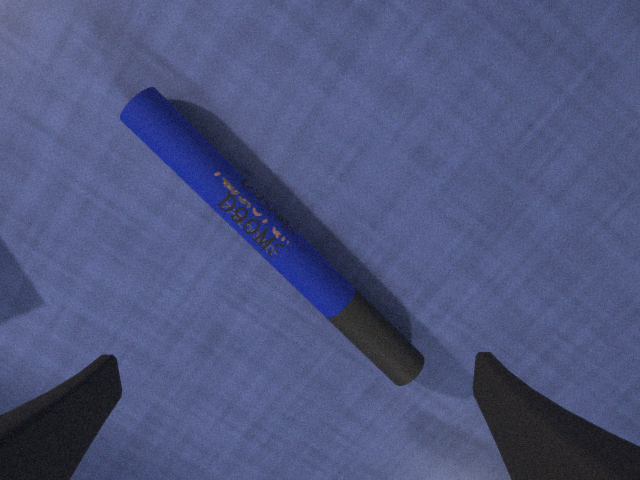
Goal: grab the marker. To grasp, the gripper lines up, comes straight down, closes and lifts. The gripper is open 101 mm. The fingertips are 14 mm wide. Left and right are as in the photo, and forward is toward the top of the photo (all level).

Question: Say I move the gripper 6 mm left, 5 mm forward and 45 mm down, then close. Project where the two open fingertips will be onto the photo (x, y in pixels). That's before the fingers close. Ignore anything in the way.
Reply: (158, 294) and (419, 292)

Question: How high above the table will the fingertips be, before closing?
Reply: 6 mm

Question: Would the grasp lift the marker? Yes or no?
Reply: Yes

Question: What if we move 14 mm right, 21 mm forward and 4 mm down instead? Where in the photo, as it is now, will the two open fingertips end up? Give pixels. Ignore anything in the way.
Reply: (164, 303) and (526, 299)

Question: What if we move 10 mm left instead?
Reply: (84, 374) and (437, 372)

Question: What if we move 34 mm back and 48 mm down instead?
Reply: (185, 377) and (426, 375)

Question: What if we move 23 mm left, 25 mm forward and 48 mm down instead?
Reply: (111, 244) and (376, 241)

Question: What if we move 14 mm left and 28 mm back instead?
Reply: (86, 453) and (417, 452)

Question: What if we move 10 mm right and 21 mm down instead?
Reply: (180, 338) and (484, 335)

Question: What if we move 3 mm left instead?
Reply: (107, 374) and (461, 372)
